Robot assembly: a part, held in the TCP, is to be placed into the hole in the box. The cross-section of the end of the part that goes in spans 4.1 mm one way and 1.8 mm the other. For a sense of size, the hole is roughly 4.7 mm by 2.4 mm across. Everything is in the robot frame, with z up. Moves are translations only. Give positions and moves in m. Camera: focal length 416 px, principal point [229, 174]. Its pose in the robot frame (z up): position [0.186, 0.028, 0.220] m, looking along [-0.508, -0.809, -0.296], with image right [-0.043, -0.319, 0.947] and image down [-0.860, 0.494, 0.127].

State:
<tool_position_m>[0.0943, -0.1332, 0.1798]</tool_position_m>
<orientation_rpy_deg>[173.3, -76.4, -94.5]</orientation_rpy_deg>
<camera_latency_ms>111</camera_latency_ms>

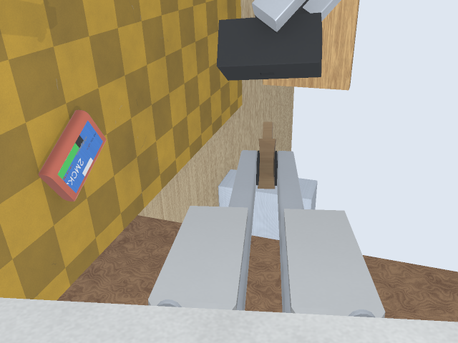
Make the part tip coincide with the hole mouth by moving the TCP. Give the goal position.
[0.1261, -0.1014, 0.1874]
